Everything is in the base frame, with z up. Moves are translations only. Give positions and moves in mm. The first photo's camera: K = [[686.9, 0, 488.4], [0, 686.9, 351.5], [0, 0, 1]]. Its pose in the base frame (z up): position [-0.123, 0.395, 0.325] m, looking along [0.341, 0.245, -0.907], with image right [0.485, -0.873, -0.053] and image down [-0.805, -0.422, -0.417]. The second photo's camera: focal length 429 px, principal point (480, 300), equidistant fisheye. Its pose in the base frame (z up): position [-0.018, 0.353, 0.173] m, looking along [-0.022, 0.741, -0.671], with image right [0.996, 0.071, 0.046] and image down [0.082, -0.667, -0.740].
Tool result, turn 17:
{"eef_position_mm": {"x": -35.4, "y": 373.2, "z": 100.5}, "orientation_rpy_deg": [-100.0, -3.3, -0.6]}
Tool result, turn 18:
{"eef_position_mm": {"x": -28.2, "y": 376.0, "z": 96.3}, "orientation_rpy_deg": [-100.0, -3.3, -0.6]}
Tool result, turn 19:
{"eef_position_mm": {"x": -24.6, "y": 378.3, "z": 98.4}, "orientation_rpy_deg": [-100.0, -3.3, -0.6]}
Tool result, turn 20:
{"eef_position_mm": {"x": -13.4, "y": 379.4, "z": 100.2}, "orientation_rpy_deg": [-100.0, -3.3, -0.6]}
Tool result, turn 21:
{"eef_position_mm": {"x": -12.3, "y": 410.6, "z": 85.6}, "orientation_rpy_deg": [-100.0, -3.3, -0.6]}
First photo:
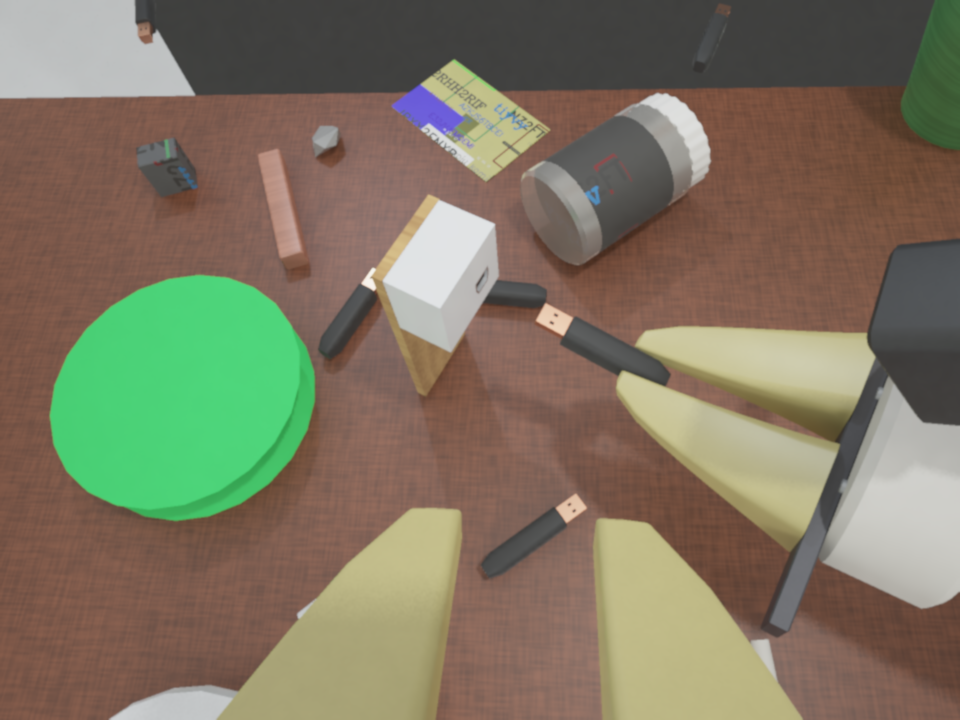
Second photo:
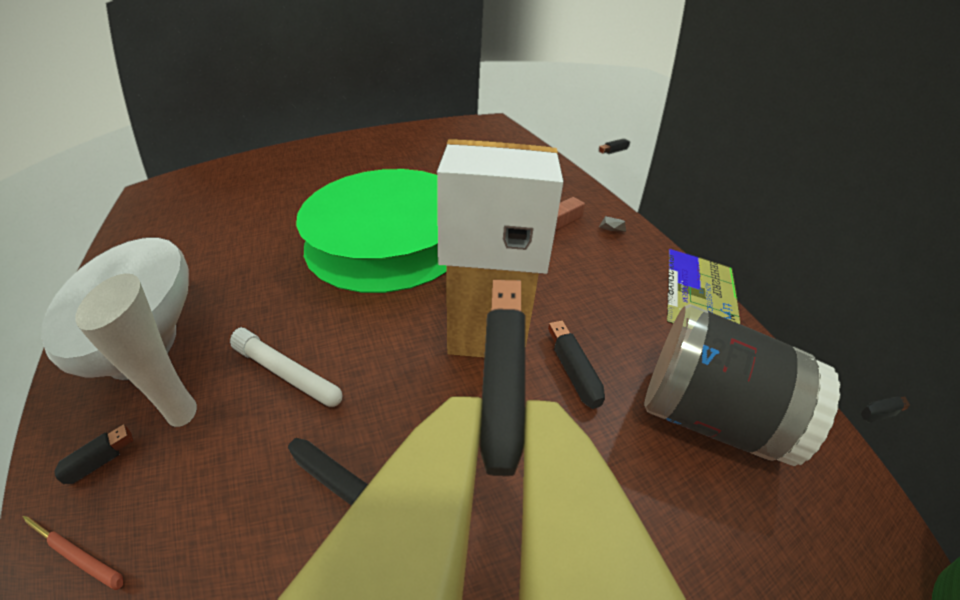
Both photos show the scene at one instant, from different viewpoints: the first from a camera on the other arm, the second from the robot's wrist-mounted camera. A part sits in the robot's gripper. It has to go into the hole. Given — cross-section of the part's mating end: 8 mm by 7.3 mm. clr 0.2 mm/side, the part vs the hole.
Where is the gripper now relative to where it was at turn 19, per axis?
{"x": 12.3, "y": 32.3, "z": -12.8}
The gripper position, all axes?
{"x": -12.3, "y": 410.6, "z": 85.6}
